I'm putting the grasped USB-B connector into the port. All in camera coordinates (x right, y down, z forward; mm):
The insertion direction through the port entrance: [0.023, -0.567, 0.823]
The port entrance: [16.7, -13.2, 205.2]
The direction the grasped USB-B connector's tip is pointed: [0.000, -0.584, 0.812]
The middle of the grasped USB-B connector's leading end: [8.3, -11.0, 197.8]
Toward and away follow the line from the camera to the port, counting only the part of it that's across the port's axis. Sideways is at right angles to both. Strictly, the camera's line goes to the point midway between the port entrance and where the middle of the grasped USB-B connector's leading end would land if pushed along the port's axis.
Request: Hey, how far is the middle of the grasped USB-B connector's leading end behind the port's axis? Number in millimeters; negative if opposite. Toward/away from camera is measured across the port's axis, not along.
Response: -3
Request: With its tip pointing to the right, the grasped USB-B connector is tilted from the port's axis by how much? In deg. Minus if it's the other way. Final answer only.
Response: -1
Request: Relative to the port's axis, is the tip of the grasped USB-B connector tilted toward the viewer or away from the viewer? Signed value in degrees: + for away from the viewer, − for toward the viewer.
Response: -1
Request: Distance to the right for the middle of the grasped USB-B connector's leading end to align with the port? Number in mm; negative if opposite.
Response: 8
